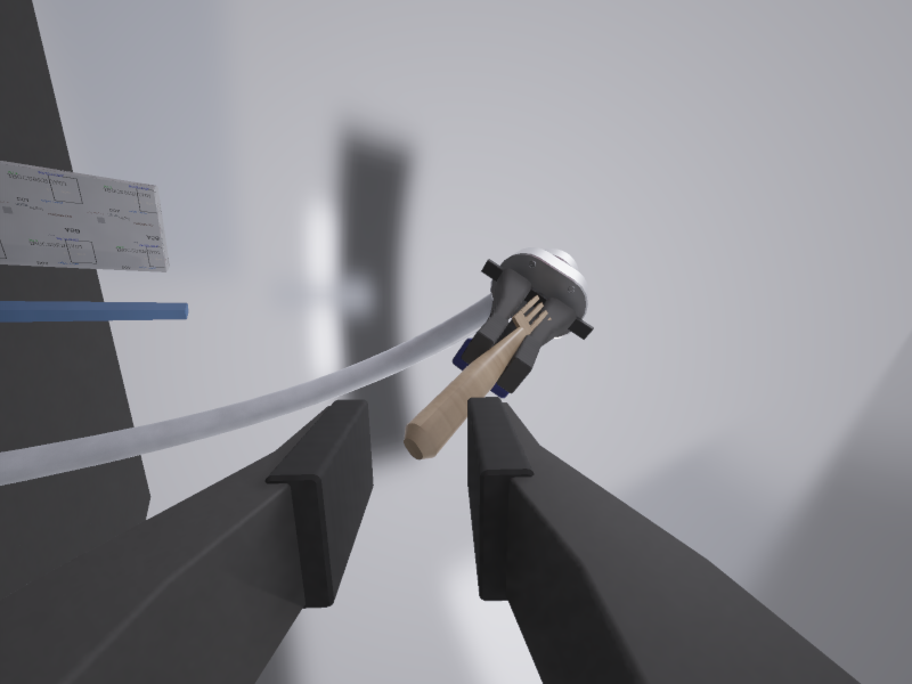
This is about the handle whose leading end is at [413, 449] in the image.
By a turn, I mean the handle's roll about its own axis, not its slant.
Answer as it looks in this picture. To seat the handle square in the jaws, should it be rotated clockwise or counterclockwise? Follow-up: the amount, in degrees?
26° counterclockwise

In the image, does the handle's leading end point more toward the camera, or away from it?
Toward

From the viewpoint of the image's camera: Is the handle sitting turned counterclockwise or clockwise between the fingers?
Clockwise

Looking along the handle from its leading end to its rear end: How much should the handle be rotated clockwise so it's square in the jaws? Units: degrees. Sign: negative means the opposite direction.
-26
